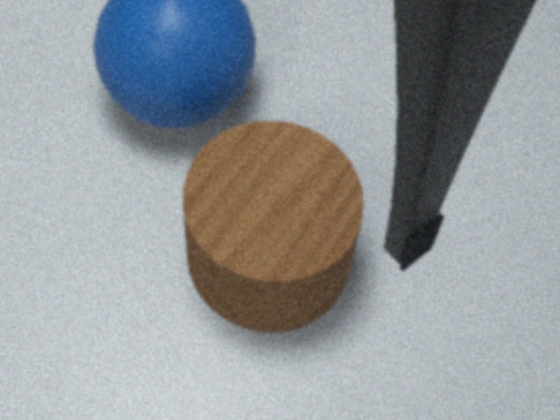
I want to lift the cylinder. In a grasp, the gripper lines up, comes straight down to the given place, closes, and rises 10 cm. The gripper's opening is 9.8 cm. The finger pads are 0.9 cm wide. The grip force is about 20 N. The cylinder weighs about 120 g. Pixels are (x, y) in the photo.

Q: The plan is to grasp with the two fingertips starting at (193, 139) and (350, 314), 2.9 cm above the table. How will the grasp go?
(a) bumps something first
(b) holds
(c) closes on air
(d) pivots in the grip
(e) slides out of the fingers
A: b
